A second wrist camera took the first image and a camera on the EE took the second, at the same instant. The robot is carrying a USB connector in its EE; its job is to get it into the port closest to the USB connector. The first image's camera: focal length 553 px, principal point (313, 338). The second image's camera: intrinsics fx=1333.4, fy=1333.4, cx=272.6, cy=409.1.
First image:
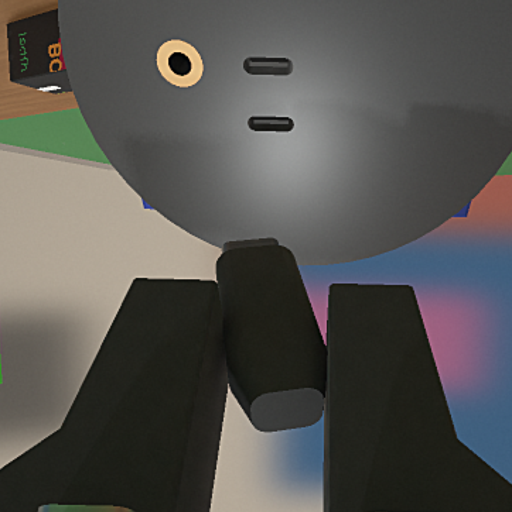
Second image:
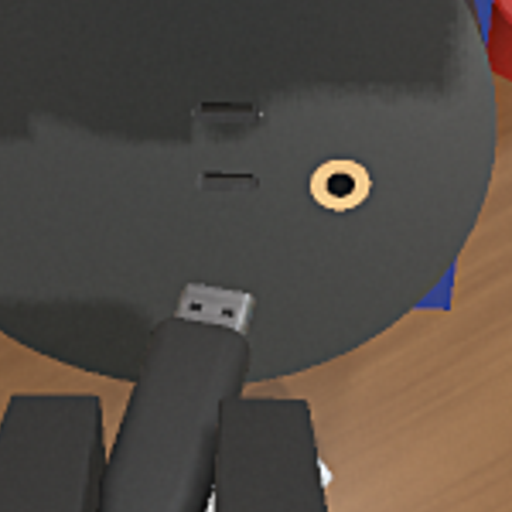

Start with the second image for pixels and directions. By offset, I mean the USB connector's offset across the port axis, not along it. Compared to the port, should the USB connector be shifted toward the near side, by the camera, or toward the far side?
Toward the near side, 1.0 mm.
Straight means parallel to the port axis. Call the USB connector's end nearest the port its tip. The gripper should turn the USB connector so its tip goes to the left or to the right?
So the tip goes to the left.
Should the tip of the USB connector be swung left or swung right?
It should be swung left.
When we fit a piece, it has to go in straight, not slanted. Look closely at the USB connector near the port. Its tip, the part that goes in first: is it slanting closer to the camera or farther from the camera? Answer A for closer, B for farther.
A
